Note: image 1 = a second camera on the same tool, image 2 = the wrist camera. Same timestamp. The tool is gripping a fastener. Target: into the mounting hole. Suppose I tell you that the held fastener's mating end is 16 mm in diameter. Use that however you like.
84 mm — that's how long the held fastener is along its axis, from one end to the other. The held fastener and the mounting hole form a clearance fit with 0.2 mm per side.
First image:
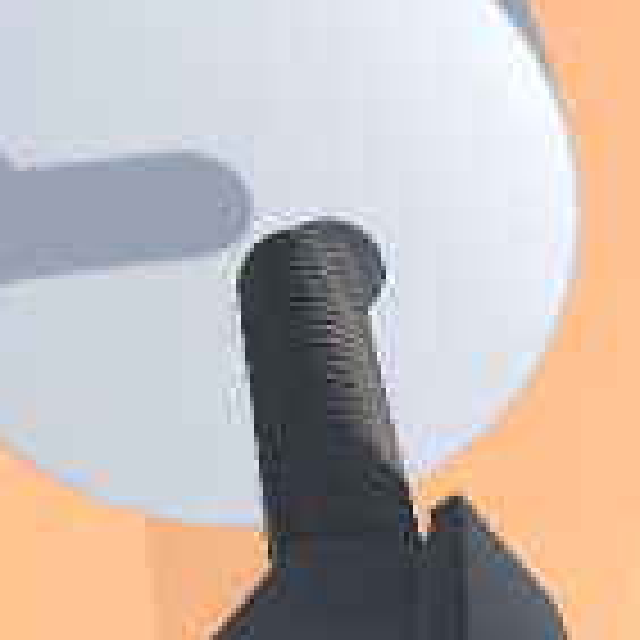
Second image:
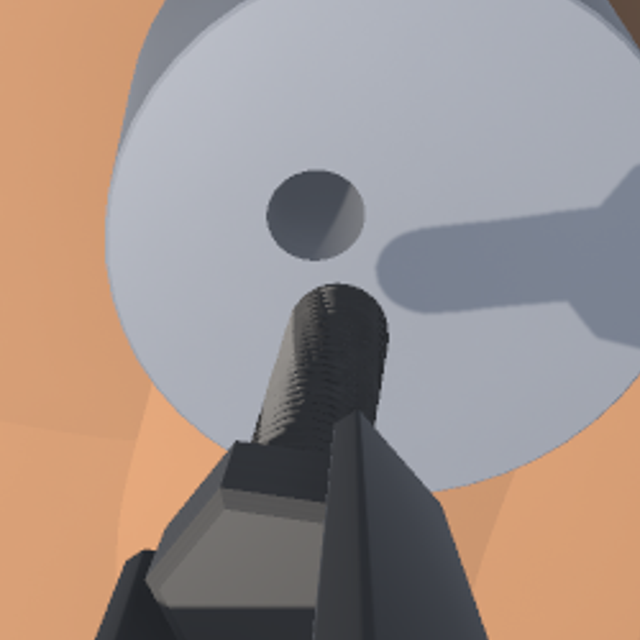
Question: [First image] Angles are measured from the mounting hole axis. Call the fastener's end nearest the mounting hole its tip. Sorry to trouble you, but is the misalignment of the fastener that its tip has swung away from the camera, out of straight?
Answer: No

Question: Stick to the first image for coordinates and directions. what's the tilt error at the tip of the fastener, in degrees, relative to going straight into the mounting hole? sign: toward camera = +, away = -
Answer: +7°

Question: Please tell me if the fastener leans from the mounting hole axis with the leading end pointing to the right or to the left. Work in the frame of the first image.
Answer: left

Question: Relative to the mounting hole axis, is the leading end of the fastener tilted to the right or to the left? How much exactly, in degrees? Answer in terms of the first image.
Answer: left, 8 degrees

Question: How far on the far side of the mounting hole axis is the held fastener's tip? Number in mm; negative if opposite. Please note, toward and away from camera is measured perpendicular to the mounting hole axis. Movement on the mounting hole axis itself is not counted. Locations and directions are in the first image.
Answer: -8.5

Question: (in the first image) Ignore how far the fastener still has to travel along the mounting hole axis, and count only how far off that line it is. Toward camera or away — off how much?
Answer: 8.5 mm toward the camera.

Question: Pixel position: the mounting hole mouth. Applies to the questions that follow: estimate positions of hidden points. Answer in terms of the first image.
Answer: (327, 272)

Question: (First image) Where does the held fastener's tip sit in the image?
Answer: (297, 278)

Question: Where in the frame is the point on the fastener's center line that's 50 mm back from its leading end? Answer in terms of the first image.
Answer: (338, 513)

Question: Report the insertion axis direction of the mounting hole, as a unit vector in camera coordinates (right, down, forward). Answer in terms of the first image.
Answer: [0.01, -0.51, 0.86]

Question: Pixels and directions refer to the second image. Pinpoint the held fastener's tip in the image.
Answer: (339, 328)

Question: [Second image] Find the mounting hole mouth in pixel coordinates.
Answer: (315, 216)

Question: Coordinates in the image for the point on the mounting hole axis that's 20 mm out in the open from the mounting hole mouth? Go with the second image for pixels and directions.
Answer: (319, 269)

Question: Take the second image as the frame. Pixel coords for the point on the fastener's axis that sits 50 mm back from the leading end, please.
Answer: (306, 469)

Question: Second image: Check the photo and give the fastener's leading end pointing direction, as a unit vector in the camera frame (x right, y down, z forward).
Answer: [0.12, -0.42, 0.90]

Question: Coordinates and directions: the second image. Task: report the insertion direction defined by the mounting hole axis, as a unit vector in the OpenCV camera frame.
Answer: [-0.01, -0.53, 0.85]

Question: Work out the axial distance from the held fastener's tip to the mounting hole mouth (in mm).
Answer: 23.0 mm

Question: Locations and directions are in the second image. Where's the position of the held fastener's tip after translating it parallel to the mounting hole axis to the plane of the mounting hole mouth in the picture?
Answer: (333, 264)

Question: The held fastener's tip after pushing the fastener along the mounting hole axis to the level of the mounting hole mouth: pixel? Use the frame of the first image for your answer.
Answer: (305, 214)

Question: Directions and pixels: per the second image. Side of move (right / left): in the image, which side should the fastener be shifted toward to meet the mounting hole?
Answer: Left

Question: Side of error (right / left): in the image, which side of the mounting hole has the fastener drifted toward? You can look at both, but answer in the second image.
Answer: Right
